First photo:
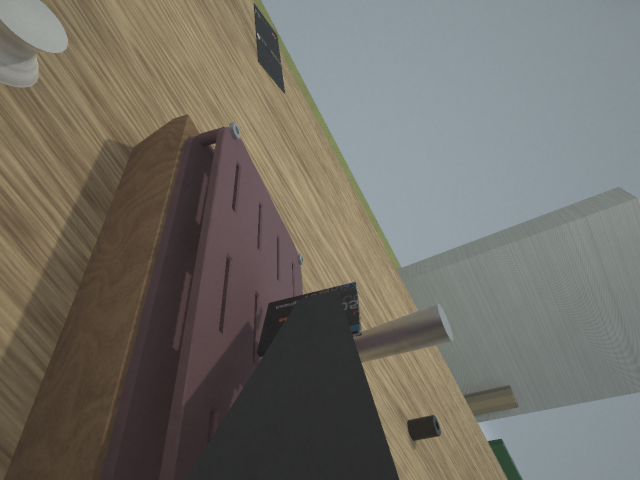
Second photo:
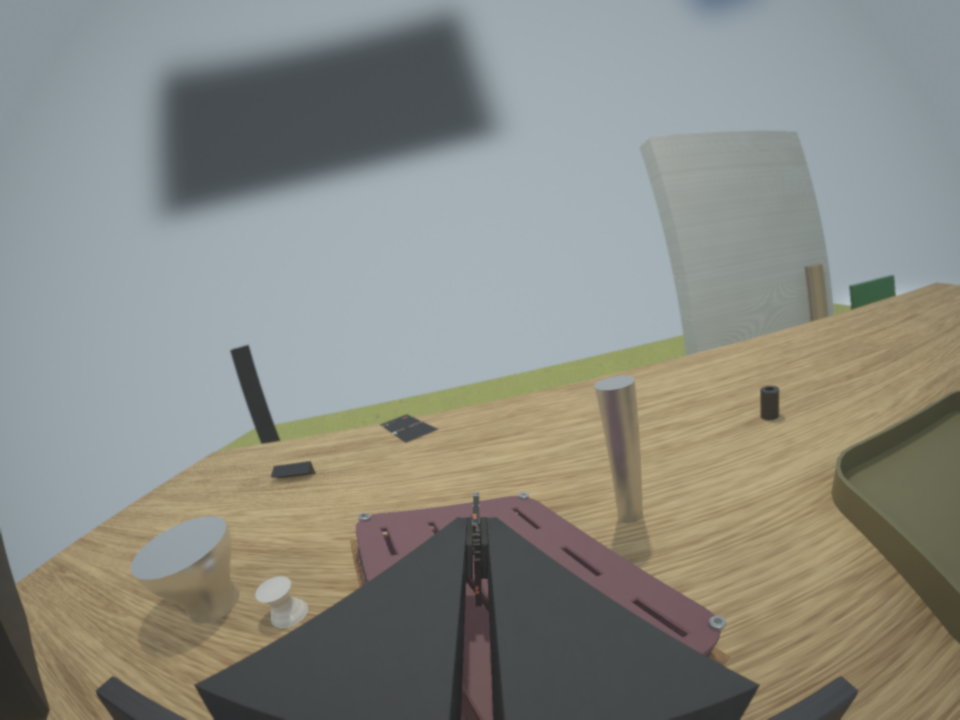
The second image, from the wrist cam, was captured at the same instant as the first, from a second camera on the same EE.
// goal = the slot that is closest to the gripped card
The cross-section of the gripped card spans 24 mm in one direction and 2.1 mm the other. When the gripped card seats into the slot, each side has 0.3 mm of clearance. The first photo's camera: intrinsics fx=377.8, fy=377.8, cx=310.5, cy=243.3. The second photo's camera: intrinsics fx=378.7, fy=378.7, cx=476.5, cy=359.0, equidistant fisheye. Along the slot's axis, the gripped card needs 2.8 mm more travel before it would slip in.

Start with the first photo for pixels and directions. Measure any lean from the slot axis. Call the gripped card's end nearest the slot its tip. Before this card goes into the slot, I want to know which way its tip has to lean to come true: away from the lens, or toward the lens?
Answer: Toward the lens

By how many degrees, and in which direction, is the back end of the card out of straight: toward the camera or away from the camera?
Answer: 2°, toward the camera

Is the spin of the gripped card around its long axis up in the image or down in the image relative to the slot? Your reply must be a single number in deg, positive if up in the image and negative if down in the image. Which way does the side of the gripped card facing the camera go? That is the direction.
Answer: 23

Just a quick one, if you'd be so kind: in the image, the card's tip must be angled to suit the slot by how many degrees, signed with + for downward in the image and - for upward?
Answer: -3°
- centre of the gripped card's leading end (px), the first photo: (264, 327)
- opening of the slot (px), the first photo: (256, 326)
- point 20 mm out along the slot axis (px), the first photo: (314, 315)
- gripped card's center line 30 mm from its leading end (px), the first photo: (352, 307)
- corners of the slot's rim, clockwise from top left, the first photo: (256, 292), (259, 295), (256, 363), (253, 360)
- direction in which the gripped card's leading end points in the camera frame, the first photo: [-0.95, 0.26, 0.20]
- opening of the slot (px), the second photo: (477, 589)
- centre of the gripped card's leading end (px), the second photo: (478, 585)
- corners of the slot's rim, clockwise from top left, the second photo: (460, 572), (467, 570), (496, 608), (488, 610)
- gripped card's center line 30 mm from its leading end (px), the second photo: (476, 511)
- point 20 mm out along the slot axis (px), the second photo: (478, 543)
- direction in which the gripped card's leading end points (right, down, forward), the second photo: [0.03, 1.00, 0.05]
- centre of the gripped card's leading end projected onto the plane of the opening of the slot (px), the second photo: (478, 591)
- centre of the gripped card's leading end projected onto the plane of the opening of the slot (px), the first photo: (256, 329)
